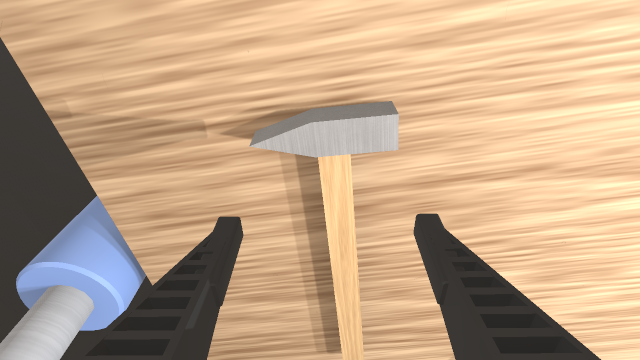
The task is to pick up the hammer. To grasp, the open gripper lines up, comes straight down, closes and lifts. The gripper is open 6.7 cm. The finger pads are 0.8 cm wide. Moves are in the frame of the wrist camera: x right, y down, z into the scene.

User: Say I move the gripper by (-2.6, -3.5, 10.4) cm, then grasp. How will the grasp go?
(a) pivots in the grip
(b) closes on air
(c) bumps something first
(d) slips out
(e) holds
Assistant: c
